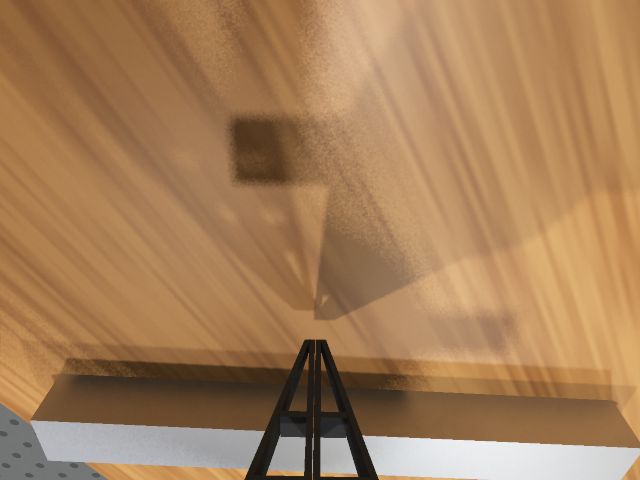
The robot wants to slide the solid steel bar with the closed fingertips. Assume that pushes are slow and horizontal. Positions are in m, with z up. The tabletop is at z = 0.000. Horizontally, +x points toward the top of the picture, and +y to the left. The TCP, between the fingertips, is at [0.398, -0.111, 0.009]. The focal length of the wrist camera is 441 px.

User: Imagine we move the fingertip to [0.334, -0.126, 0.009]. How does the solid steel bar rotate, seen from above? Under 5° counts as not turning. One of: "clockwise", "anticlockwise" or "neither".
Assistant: neither

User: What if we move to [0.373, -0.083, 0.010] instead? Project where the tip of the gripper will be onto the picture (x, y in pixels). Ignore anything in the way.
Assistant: [234, 399]

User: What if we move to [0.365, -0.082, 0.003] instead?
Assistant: [236, 397]
